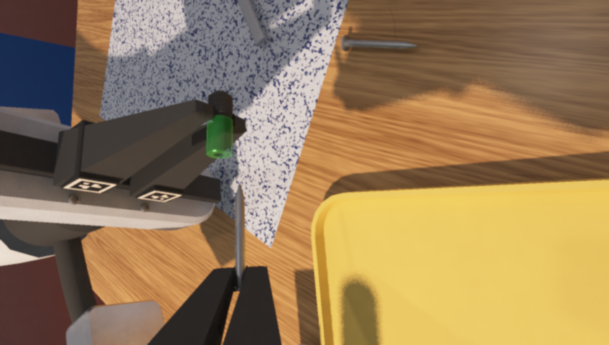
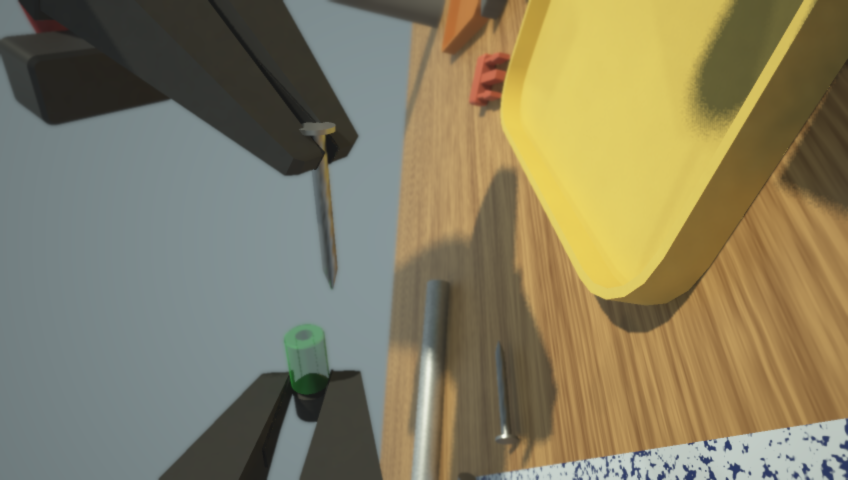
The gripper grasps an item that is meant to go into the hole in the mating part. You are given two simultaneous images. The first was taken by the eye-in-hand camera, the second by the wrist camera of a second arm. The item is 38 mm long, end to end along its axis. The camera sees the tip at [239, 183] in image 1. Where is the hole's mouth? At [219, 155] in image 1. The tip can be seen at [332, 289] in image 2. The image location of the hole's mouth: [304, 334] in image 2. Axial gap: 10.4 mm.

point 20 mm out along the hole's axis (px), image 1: [218, 208]
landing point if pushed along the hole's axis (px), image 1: [239, 157]

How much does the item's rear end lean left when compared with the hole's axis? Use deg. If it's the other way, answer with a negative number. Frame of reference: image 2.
-1
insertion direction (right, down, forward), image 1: [-0.04, -0.96, 0.27]
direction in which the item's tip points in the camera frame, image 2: [0.01, 0.90, 0.44]
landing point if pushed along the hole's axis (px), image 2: [336, 325]
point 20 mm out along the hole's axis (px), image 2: [293, 260]
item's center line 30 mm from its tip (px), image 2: [319, 164]
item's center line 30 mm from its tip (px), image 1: [240, 266]

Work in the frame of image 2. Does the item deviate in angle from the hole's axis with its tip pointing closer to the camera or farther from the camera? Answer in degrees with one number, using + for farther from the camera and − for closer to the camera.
0

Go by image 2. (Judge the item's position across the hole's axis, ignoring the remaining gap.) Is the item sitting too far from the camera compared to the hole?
Yes

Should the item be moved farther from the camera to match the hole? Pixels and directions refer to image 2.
No

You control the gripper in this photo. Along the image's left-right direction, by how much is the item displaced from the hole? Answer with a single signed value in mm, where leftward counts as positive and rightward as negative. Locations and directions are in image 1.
-7.5 mm
